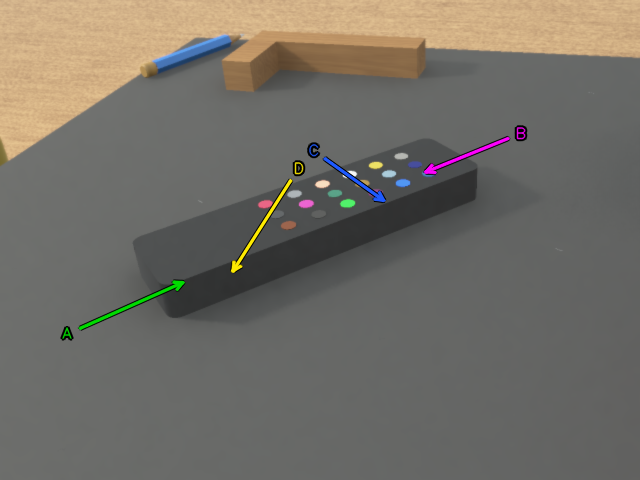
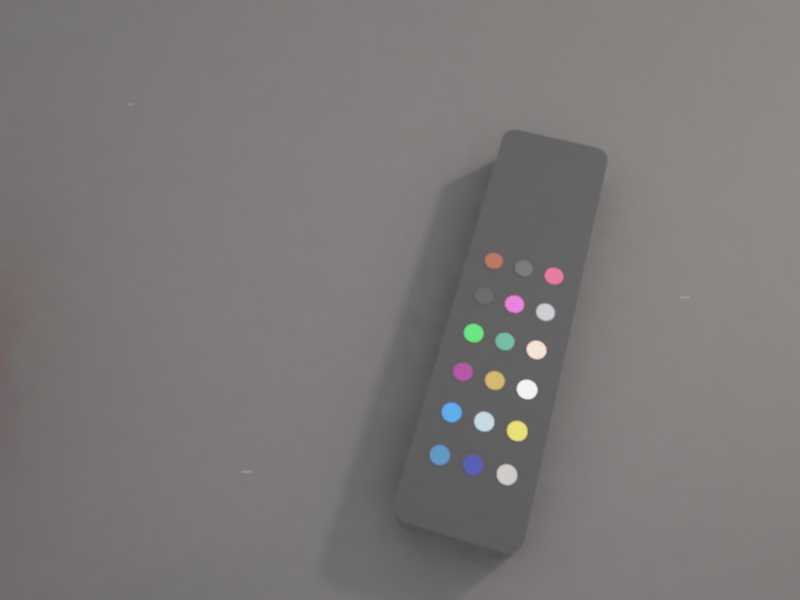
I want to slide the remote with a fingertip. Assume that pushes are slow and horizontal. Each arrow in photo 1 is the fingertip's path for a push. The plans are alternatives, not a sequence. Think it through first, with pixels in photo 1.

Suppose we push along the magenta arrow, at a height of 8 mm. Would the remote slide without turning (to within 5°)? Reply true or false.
Center of mass: [315, 217]
Path: [507, 138] to [426, 171]
Looking along the push, its line passes 2 mm right of the center of mass.
That leaves almost no lever to turn it.
Answer: true

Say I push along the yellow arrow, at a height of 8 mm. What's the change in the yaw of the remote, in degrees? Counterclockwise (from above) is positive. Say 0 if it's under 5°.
Center of mass: [315, 217]
Path: [290, 180] to [233, 270]
Looking along the push, its line passes 24 mm right of the center of mass.
Pushing on the right turns it counterclockwise.
Answer: 24
